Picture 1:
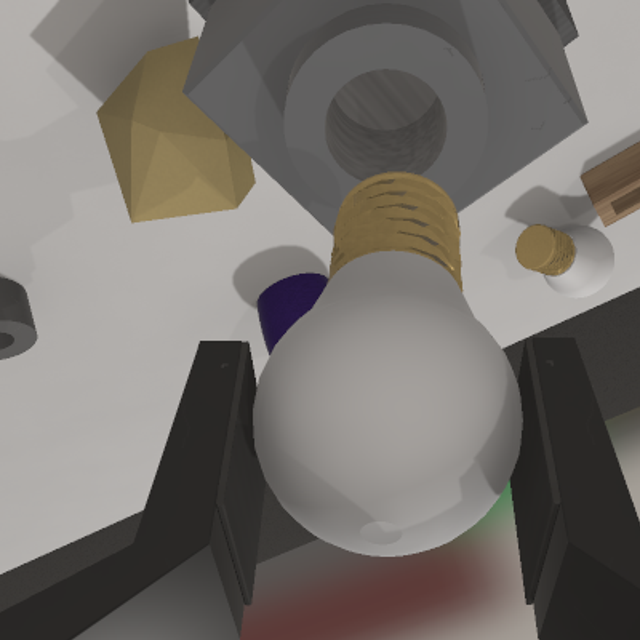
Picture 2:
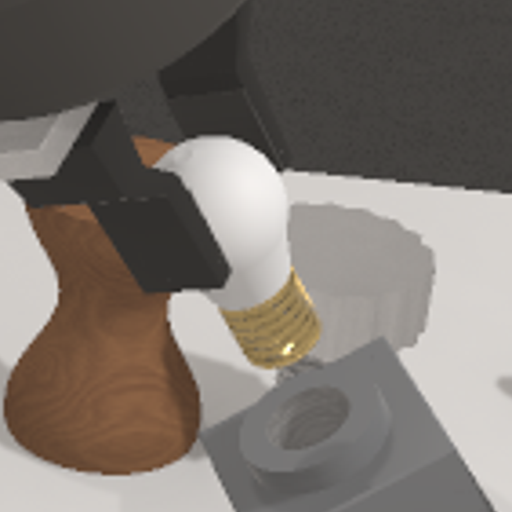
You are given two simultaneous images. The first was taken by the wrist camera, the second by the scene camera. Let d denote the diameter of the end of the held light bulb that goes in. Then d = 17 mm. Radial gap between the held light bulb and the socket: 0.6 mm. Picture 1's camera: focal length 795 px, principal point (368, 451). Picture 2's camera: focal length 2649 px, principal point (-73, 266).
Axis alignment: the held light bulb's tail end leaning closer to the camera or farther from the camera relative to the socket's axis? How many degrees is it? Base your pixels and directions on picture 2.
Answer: closer, 3°
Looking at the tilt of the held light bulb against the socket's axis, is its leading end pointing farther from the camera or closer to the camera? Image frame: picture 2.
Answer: farther
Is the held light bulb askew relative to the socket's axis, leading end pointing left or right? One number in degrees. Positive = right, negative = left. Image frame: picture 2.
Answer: 1
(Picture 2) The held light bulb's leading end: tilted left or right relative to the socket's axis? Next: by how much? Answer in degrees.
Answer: right, 1°
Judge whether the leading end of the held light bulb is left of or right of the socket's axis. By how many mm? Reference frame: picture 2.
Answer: right, 3.0 mm
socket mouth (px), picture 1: (385, 130)
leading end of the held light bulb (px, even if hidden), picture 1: (397, 224)
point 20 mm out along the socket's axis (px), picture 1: (386, 208)
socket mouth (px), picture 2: (308, 417)
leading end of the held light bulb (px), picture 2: (284, 340)
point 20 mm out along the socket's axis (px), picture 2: (269, 345)
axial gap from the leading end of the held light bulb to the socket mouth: 19.8 mm
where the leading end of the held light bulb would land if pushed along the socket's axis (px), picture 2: (322, 412)
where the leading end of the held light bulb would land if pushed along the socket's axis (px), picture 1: (396, 147)
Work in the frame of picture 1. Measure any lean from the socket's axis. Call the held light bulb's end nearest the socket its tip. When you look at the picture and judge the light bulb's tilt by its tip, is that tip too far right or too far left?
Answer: The tip is too far right.
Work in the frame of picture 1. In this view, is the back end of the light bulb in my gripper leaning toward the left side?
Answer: Yes
